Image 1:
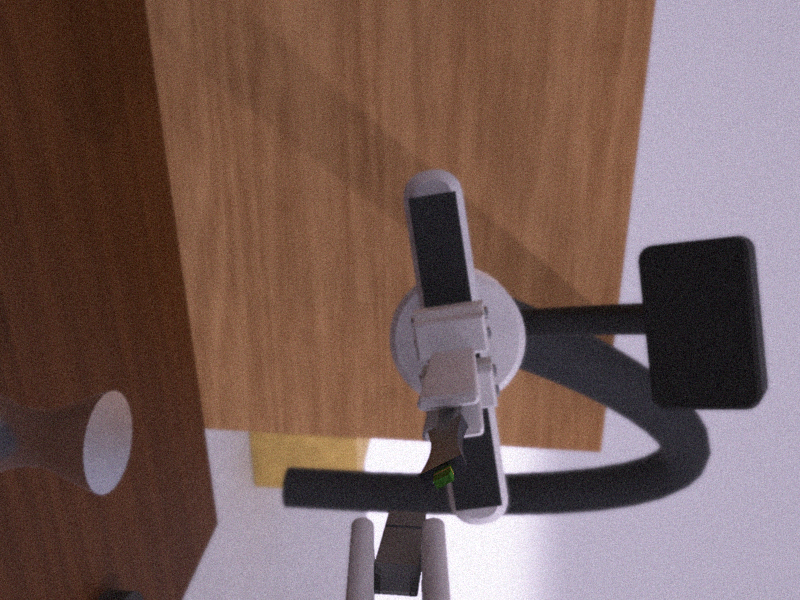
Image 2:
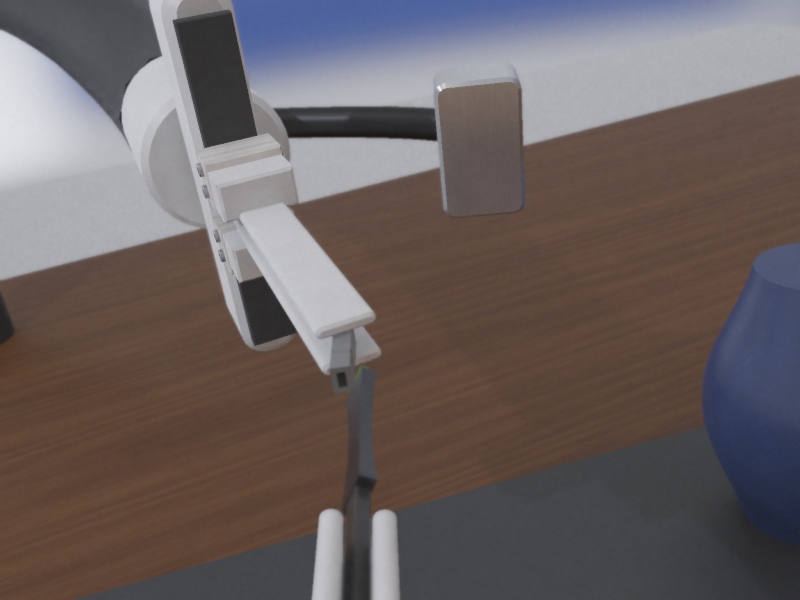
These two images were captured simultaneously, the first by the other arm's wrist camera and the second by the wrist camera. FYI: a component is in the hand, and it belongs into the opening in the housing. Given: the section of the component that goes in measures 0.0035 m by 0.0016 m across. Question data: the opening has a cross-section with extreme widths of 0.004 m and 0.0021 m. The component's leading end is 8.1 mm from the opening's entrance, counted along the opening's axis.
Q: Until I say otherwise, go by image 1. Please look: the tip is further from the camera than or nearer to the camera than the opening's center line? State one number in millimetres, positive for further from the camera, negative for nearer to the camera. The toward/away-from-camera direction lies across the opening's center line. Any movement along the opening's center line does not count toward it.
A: -6
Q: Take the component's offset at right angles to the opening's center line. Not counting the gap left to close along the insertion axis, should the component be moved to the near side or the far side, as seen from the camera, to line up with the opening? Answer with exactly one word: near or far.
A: far
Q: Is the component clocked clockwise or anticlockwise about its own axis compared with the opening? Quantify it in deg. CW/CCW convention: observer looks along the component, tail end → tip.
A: clockwise, 30°
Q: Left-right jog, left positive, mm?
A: 5 mm
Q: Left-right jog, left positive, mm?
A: 5 mm
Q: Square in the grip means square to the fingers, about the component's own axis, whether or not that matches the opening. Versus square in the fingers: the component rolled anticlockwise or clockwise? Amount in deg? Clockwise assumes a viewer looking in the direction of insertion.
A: clockwise, 19°
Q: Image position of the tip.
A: (443,481)
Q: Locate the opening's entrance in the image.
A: (407,524)
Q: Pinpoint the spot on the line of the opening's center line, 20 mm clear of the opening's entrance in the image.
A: (414,489)
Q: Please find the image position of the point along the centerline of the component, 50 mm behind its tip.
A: (448,420)
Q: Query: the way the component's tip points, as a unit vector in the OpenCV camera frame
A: [-0.08, 0.07, -0.99]
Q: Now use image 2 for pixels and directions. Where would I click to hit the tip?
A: (361,372)
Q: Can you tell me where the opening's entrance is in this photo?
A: (342,379)
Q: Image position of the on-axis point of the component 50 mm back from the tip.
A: (357,533)
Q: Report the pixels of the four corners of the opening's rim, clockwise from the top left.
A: (335,373), (345,371), (348,386), (339,387)
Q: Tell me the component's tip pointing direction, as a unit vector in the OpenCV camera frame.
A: [-0.03, -0.43, 0.90]
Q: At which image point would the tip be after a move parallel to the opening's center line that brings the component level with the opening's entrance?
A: (362,354)
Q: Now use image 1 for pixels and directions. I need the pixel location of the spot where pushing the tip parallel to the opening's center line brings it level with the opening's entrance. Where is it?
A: (441,495)
